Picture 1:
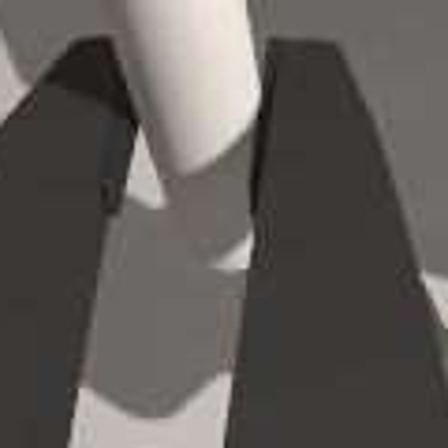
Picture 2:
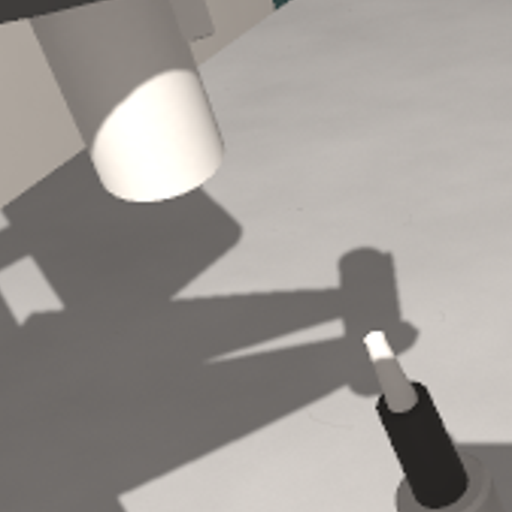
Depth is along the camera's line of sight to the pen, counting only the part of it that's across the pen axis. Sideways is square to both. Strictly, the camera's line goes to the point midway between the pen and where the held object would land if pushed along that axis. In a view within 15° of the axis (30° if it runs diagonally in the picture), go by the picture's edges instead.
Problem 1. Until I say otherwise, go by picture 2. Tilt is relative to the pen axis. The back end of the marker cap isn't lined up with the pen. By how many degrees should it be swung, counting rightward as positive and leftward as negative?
-5°
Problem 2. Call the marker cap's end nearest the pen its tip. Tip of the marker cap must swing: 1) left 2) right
2
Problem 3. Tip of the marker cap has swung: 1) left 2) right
1
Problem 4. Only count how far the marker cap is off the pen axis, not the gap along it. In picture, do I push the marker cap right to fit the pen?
Yes
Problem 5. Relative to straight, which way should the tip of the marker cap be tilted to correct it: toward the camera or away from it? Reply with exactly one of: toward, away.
toward
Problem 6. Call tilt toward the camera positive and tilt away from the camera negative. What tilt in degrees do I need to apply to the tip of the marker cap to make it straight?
+6°
